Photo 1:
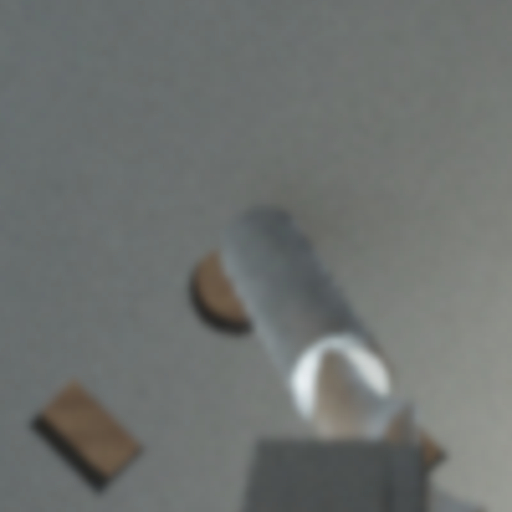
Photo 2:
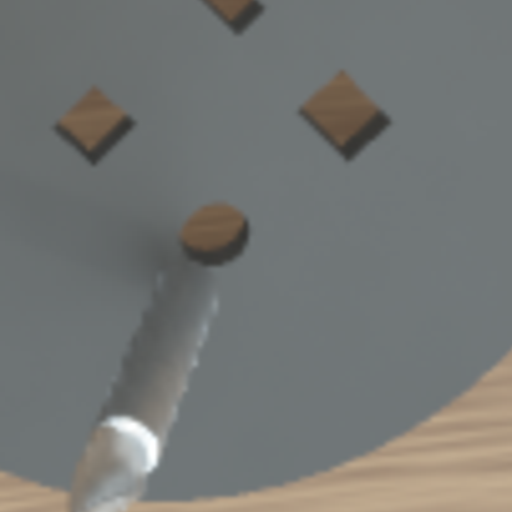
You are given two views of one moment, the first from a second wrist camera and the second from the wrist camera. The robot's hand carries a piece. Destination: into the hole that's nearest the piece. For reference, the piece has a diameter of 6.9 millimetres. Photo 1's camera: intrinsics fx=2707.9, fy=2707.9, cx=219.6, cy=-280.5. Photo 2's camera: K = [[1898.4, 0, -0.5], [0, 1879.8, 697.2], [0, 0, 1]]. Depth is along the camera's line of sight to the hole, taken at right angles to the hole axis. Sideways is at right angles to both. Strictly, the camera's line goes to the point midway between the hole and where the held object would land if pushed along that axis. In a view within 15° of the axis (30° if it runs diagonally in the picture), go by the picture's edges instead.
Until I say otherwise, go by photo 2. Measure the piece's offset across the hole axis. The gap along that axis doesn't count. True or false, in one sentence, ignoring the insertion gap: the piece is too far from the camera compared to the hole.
True, it is too far from the camera.

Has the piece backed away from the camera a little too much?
Yes

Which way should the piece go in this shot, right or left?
It should go right.

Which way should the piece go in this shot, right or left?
It should go right.

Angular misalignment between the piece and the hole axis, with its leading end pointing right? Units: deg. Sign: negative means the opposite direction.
19
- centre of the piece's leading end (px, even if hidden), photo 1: [261, 245]
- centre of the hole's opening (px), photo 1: [233, 292]
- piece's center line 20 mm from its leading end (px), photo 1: [310, 327]
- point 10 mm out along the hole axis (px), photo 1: [210, 335]
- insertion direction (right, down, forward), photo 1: [0.18, -0.13, 0.98]
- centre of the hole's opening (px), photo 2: [215, 235]
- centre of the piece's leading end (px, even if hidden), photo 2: [190, 286]
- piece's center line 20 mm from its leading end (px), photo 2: [149, 383]
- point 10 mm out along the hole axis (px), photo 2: [230, 281]
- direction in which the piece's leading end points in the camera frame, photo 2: [0.27, -0.65, 0.71]
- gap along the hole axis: 0.2 cm
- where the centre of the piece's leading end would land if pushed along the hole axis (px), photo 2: [187, 276]
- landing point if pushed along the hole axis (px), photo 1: [265, 237]

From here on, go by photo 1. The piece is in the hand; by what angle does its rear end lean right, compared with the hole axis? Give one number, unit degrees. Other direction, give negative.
17

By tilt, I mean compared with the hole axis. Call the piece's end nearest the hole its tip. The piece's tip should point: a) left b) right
b
